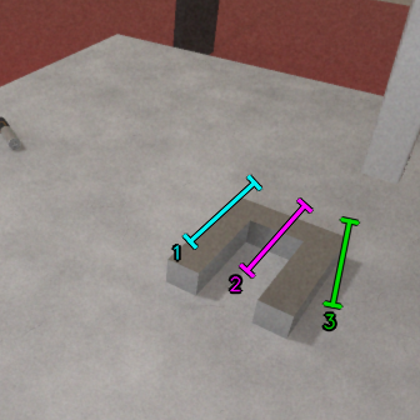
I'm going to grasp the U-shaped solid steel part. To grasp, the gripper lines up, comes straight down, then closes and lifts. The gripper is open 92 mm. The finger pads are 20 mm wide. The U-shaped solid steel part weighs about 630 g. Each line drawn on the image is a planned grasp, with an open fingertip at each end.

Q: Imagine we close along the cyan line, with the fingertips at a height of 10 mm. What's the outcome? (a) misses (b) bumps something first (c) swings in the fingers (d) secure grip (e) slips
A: b
